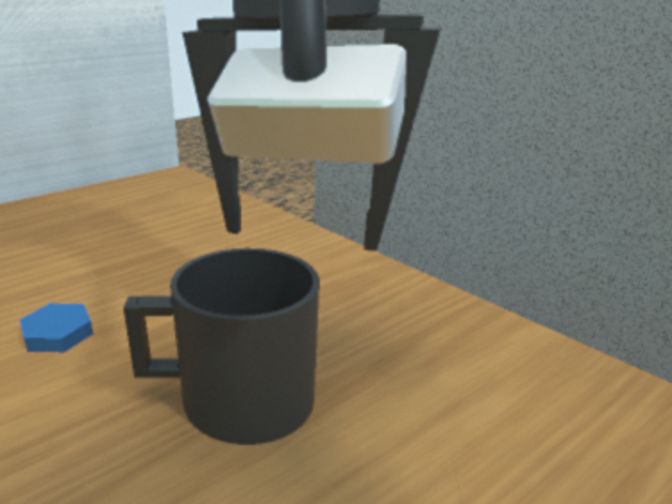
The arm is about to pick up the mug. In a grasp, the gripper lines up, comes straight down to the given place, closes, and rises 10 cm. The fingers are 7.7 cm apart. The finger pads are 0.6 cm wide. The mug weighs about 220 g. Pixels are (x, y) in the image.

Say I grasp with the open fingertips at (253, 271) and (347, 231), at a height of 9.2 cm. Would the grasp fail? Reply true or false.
true
